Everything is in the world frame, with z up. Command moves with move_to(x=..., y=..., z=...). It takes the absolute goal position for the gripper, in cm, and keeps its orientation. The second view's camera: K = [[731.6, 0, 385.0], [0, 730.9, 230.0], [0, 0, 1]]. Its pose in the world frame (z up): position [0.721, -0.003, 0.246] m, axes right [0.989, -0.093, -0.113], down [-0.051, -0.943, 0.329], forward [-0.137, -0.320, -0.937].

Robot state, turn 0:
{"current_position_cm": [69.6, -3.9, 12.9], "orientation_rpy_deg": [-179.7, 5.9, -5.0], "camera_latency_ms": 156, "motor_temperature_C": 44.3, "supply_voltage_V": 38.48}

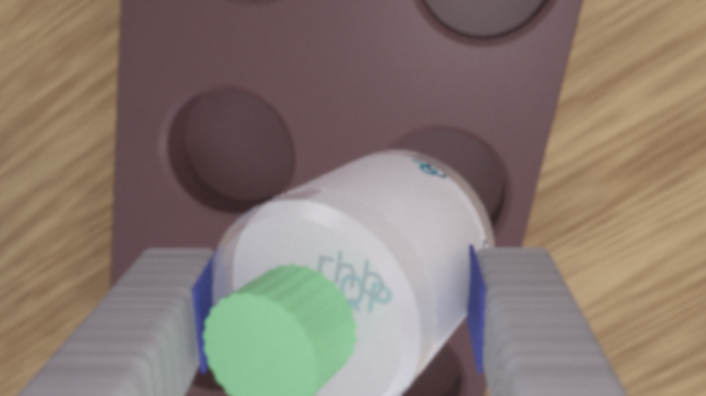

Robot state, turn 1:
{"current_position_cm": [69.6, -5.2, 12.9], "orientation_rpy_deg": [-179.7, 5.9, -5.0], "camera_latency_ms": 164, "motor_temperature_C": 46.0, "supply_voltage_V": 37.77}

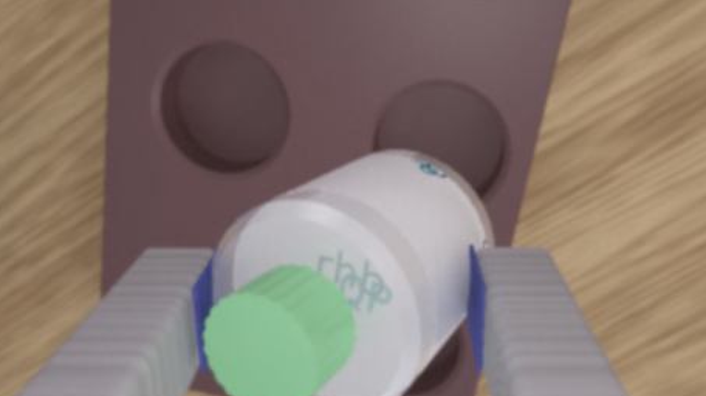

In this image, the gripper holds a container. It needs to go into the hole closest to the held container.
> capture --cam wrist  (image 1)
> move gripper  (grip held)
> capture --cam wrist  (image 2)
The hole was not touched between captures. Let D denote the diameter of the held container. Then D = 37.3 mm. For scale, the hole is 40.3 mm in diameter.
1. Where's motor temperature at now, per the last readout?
46.0 C

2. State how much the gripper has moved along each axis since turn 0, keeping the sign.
[0.0, -1.3, 0.0]

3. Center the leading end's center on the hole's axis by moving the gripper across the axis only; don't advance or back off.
move_to(x=69.8, y=-5.3, z=12.9)
